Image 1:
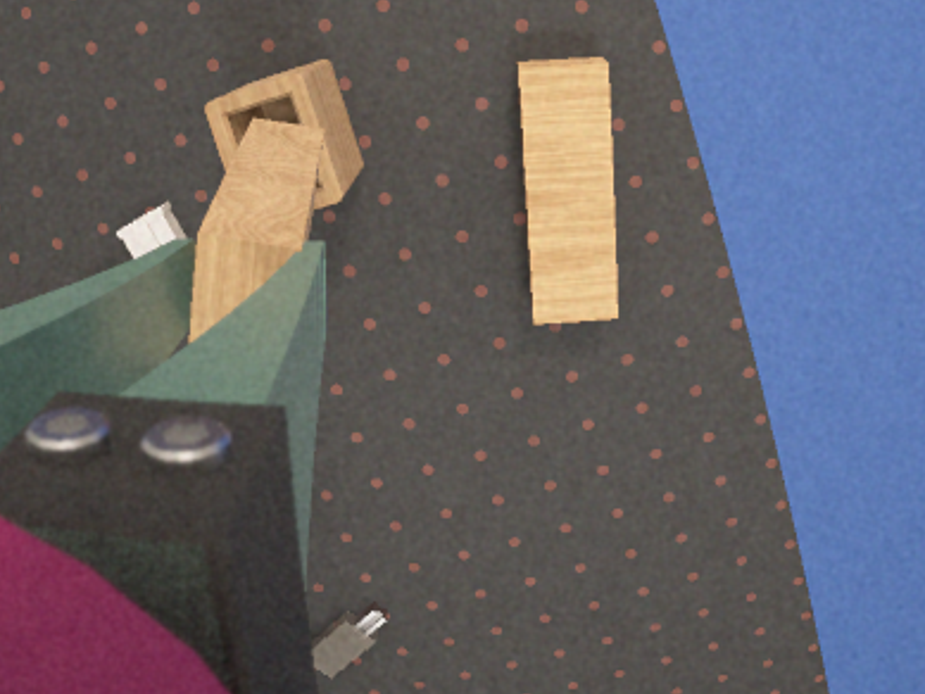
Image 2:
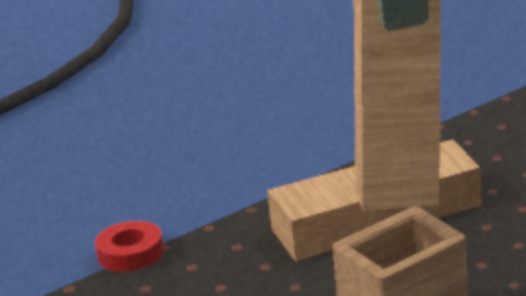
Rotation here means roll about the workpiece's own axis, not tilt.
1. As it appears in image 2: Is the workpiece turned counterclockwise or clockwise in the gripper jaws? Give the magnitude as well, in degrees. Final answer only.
clockwise, 11°
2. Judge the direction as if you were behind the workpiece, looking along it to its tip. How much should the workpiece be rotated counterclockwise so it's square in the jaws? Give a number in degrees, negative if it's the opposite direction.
11
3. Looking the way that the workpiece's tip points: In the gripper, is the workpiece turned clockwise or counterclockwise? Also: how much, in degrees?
clockwise, 11°
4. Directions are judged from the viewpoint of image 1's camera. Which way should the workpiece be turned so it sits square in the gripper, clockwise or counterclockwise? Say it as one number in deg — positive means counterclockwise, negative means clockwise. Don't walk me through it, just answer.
11
